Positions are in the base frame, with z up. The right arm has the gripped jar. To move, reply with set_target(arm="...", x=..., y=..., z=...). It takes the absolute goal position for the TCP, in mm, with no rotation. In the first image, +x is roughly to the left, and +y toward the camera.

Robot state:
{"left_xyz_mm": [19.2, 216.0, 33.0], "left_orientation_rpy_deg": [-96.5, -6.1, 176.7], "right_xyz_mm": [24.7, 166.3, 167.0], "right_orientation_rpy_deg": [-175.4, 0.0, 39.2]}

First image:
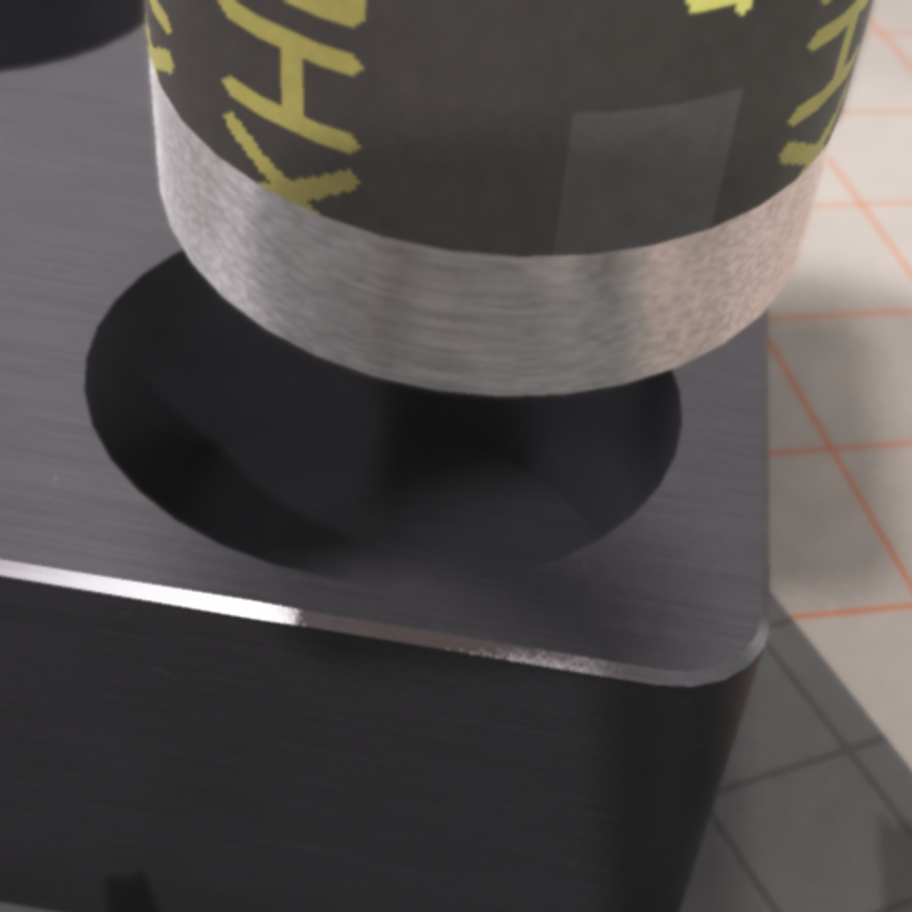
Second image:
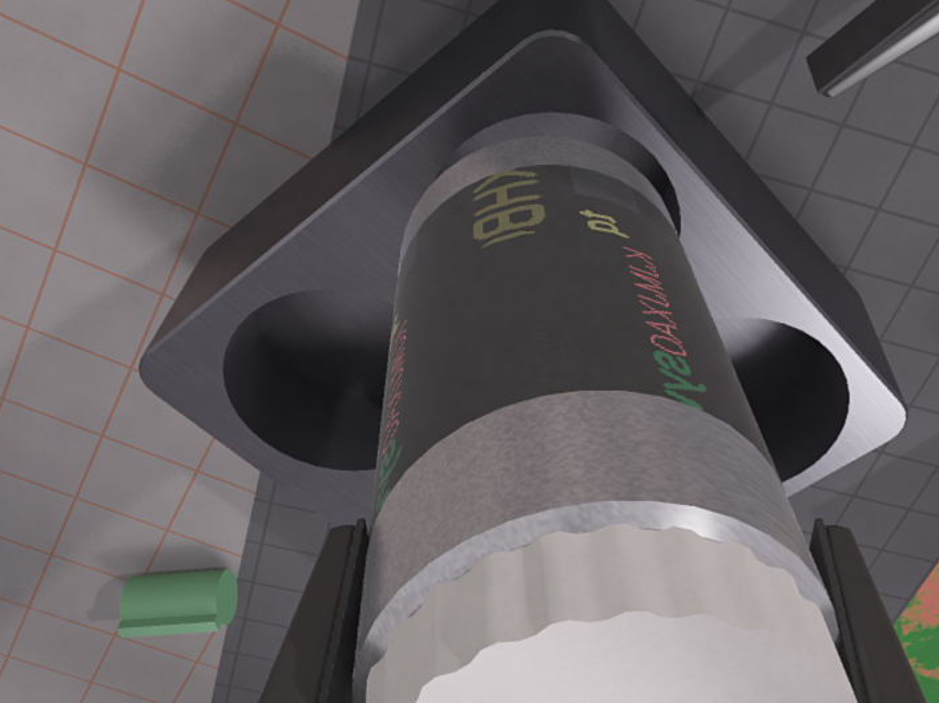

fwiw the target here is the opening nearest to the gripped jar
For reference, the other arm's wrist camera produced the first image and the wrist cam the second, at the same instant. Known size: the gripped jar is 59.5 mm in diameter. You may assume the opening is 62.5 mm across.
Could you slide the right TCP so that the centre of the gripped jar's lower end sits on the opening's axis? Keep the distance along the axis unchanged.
set_target(arm="right", x=31.7, y=161.3, z=167.0)
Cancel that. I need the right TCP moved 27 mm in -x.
set_target(arm="right", x=-2.3, y=166.3, z=167.0)
